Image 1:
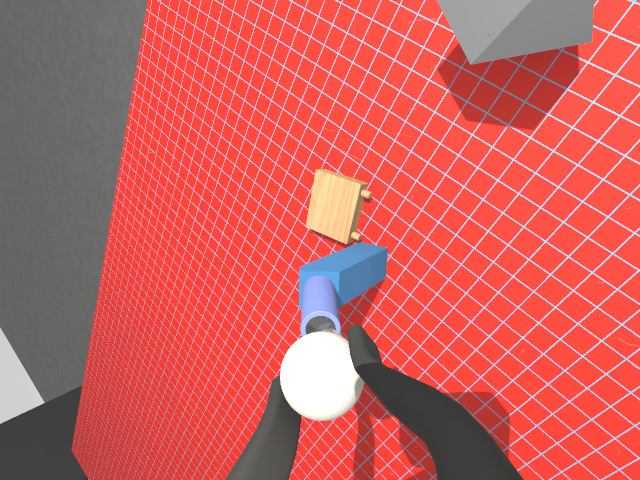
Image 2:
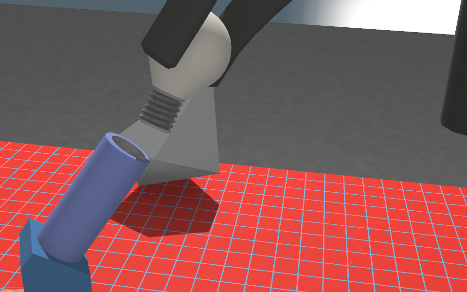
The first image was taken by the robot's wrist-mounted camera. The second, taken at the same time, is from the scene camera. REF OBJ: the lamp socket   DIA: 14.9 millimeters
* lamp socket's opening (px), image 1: [320, 329]
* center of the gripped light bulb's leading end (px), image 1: [329, 342]
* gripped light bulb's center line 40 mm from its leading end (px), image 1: [320, 384]
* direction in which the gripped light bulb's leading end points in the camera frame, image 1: [0.09, -0.11, 0.99]
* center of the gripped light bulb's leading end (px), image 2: [154, 126]
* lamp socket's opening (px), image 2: [128, 147]
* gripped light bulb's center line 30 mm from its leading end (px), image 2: [187, 53]
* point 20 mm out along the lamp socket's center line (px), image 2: [158, 105]
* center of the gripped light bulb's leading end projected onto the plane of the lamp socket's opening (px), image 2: [136, 151]
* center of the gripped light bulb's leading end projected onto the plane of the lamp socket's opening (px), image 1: [328, 329]

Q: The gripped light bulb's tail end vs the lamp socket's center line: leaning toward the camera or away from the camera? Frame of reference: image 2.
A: away

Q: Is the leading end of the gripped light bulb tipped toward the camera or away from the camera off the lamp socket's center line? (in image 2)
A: toward

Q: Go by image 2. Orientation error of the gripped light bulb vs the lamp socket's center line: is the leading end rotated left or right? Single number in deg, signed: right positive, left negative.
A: 11

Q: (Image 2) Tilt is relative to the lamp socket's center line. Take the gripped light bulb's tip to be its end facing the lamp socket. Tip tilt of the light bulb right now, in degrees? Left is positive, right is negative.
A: -11°

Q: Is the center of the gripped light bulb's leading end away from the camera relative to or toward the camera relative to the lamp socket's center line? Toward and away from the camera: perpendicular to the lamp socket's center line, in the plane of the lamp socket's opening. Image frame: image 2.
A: away

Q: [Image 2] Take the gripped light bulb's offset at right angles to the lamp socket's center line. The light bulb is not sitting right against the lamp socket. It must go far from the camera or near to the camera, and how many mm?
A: Near to the camera, by 1.7 mm.
